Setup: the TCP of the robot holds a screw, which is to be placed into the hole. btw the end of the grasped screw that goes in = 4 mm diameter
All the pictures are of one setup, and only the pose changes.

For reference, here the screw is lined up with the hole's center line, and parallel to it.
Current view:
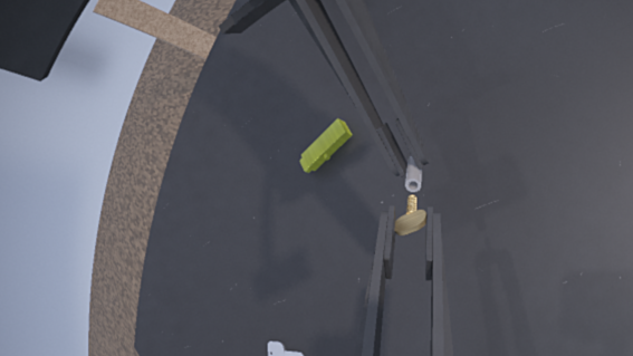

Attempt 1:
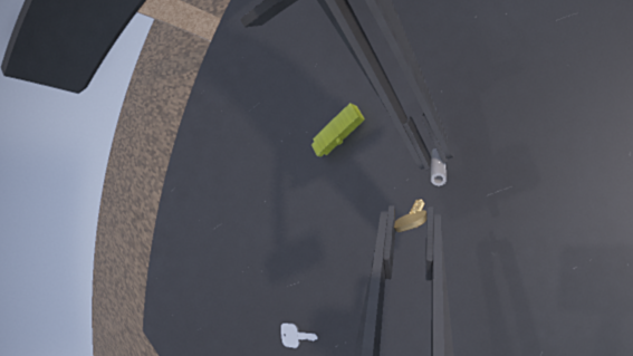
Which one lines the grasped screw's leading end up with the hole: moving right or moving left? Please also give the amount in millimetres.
right, 8.7 mm
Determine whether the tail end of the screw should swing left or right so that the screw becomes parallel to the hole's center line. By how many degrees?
right, 11°
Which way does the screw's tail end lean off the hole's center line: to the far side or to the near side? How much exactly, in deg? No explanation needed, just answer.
near side, 14°

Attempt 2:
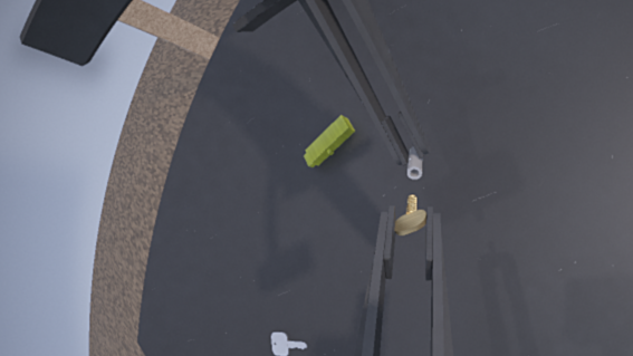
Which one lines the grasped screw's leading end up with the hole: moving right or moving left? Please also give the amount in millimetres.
right, 0.2 mm
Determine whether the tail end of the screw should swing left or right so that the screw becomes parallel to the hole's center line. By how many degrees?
0°
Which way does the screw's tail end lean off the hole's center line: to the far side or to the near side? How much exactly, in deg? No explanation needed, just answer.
0°

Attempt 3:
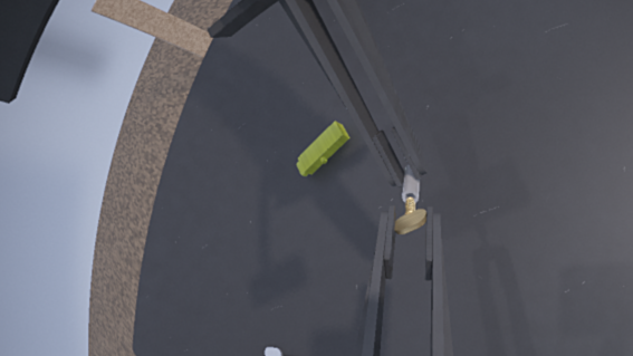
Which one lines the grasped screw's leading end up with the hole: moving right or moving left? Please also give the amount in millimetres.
0.0 mm
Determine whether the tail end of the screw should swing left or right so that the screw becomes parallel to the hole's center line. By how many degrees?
left, 3°
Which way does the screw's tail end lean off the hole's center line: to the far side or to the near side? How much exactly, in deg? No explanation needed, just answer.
near side, 6°

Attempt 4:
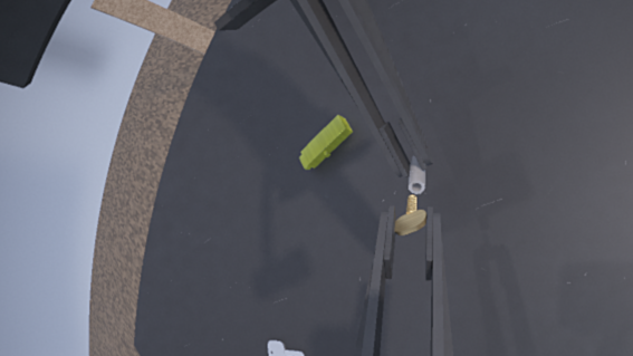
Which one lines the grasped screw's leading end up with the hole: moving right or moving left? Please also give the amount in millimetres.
right, 1.6 mm
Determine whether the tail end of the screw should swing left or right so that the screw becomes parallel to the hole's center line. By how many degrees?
0°
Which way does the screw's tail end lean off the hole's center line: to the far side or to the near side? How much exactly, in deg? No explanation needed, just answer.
near side, 1°

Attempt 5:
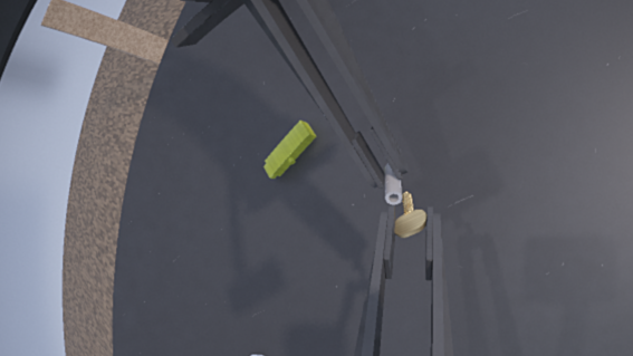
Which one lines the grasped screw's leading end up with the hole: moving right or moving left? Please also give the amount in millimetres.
left, 5.5 mm
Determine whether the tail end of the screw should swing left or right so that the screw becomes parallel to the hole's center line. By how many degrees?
left, 1°
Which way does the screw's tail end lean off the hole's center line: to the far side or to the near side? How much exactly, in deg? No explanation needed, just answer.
far side, 5°

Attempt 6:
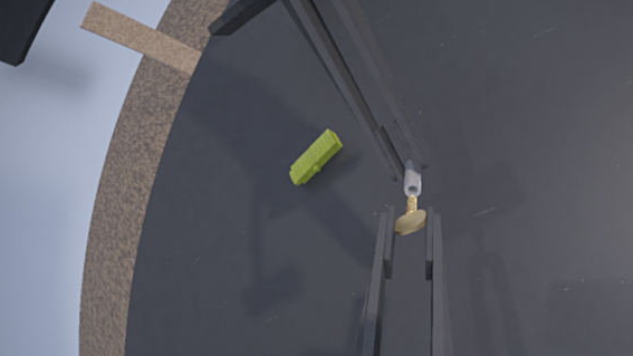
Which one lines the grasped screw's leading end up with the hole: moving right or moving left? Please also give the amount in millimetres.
right, 0.2 mm
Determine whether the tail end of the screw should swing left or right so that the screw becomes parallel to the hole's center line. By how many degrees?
right, 2°
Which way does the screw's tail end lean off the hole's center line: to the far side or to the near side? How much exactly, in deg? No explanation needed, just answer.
far side, 2°
